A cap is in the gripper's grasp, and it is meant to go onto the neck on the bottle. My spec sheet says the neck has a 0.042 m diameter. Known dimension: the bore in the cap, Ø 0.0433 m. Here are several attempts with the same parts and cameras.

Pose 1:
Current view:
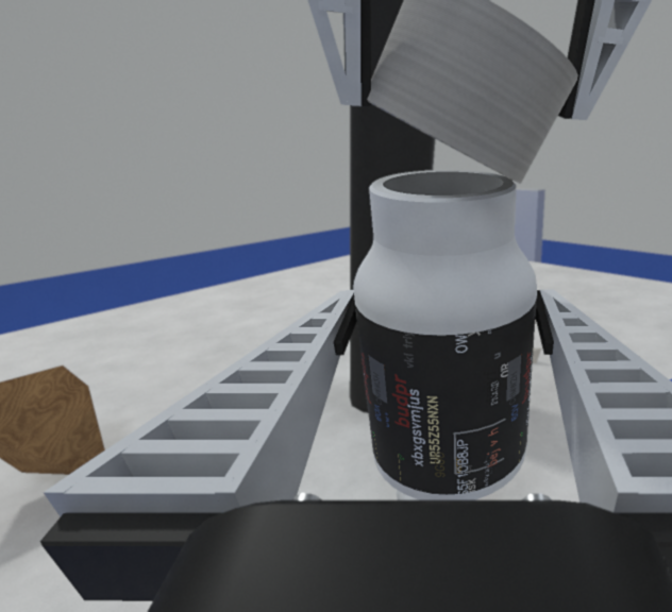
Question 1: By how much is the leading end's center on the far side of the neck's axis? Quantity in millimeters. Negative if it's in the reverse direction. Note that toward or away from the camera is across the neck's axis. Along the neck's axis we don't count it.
-4
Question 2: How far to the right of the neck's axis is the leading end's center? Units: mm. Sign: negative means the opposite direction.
1
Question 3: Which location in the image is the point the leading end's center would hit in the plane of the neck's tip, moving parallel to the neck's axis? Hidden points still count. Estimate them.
[445, 184]

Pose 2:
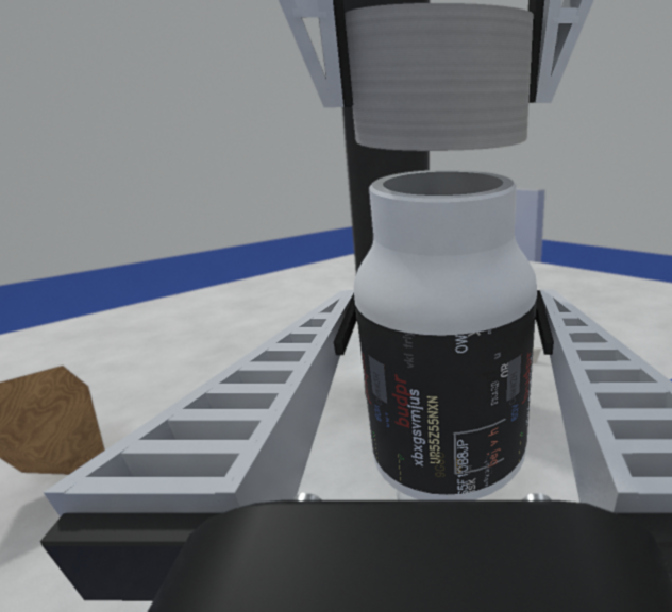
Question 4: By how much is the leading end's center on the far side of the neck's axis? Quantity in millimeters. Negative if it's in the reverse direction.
0
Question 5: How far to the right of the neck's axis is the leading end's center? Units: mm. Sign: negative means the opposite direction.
0
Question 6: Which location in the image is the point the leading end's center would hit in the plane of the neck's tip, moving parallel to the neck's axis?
[443, 182]

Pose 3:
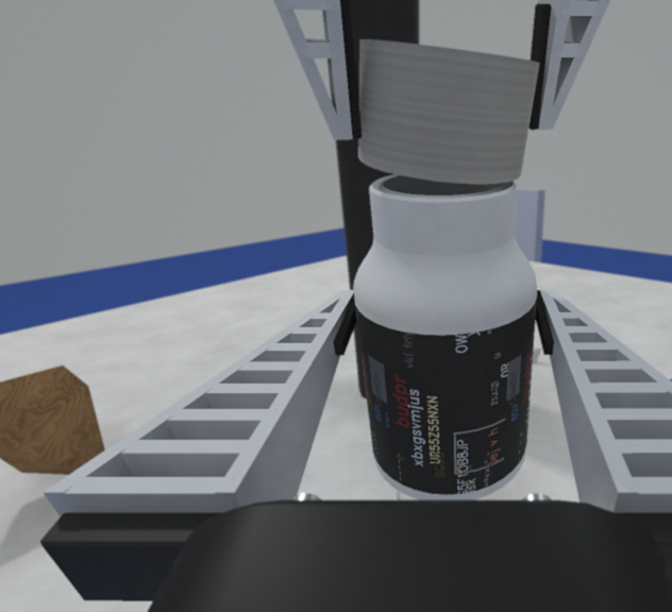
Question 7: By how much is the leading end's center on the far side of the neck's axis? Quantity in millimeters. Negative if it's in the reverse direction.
3
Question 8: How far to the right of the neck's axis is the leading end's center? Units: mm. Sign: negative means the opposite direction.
-1
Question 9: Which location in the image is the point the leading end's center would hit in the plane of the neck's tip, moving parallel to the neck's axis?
[441, 179]

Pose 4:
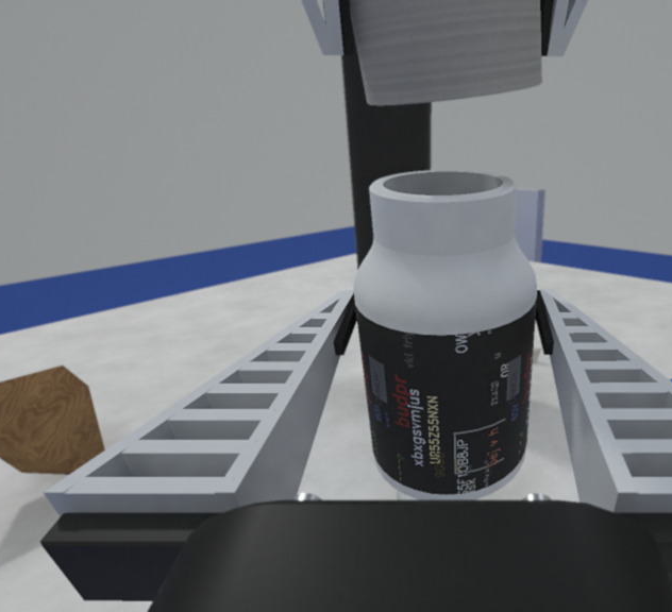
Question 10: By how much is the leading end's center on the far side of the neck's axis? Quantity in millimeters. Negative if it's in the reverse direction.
1
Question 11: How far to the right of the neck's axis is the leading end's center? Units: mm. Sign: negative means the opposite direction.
4
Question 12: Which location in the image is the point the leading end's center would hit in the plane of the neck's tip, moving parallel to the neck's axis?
[455, 181]
